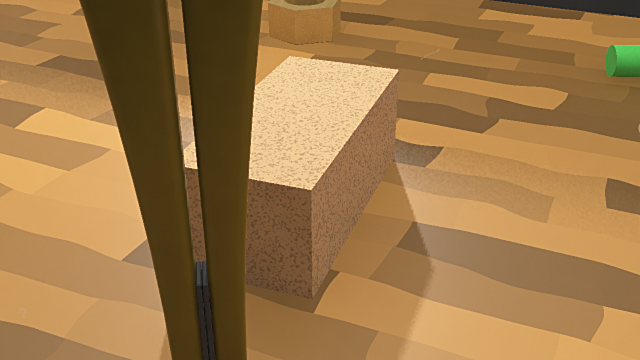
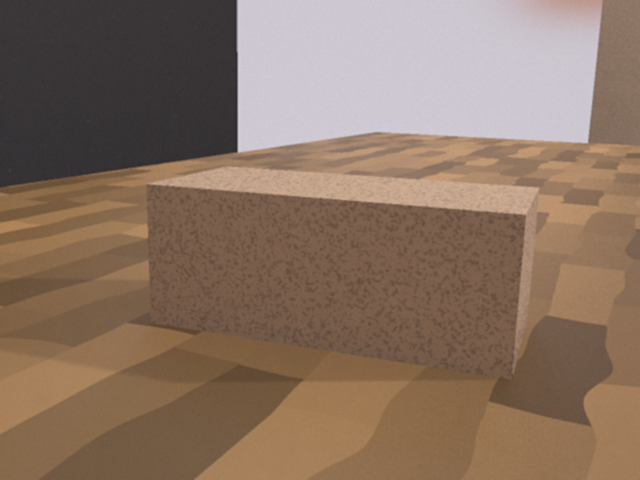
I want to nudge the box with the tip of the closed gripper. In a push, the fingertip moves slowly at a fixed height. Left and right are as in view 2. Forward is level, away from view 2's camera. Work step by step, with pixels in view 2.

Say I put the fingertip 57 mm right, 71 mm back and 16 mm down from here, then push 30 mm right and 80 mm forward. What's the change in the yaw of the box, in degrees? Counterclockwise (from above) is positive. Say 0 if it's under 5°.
Center of mass: (345, 255)
Path: (100, 346) to (271, 256)
Looking along the push, its line passes 31 mm left of the center of mass.
Pushing on the left turns it clockwise.
Answer: -42
